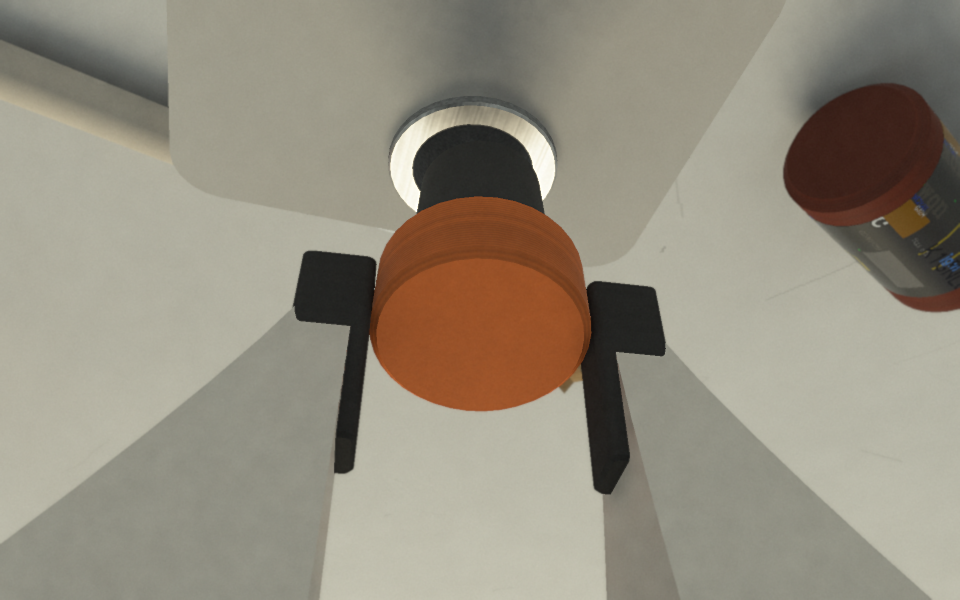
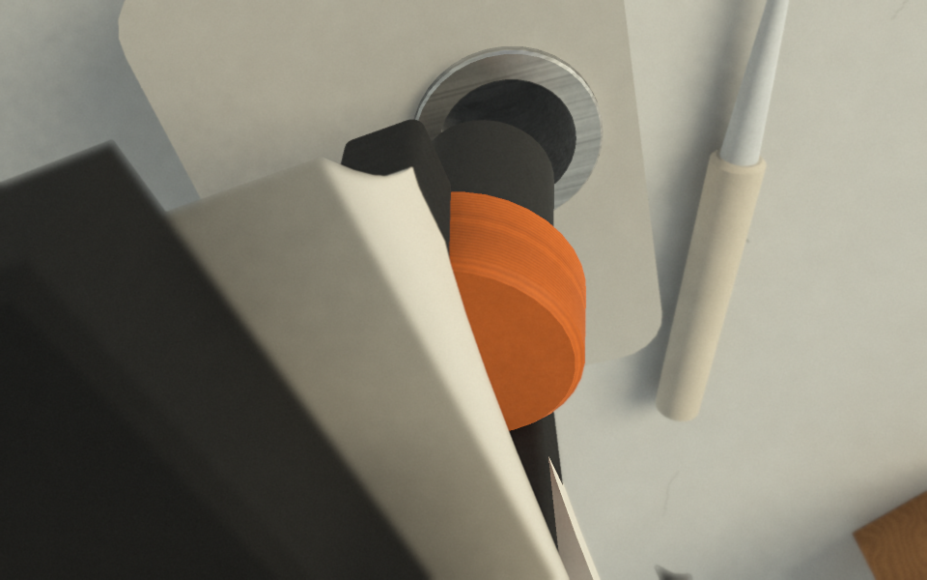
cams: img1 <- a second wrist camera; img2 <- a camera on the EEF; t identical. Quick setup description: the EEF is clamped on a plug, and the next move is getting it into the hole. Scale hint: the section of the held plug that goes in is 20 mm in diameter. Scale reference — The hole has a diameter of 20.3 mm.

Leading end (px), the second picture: [486, 179]
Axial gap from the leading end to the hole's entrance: 9 mm
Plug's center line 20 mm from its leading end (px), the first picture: [480, 272]
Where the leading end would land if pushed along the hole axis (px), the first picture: [480, 155]
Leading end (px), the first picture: [480, 194]
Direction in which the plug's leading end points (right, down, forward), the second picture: [0.12, -0.68, 0.73]
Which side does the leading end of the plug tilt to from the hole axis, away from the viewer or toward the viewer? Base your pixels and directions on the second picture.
Toward
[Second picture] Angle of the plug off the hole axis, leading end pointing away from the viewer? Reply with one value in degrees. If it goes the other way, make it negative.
-4
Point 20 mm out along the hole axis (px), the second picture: [522, 217]
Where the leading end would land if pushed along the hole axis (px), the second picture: [482, 149]
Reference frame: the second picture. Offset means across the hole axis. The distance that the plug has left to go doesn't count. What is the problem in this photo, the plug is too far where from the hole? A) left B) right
A
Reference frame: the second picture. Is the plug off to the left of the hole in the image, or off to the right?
It's off to the left.
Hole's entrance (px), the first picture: [472, 172]
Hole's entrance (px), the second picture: [507, 144]
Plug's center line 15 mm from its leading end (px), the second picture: [474, 248]
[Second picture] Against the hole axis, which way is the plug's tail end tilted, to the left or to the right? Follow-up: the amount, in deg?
11° left
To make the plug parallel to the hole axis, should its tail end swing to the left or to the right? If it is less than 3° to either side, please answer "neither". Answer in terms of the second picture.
Right
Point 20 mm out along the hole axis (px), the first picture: [471, 261]
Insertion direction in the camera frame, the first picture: [0.01, -0.78, 0.63]
